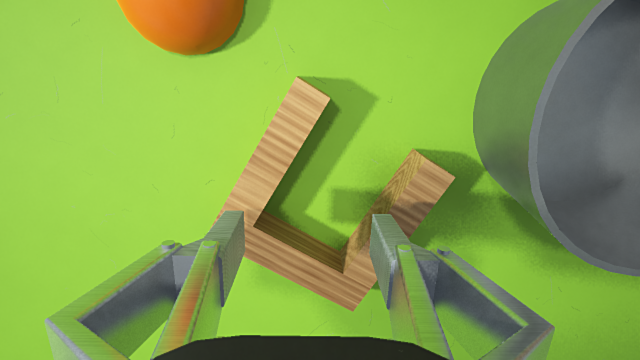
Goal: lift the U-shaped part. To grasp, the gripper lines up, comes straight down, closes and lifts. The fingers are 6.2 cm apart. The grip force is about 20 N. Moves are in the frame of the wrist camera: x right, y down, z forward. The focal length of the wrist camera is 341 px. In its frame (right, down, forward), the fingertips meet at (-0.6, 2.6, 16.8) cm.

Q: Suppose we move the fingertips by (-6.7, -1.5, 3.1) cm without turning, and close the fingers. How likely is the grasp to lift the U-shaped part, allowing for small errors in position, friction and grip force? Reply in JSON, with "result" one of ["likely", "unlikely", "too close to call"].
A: {"result": "unlikely"}

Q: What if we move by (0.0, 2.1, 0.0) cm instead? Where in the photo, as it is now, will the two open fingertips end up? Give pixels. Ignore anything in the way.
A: (244, 274) and (370, 276)
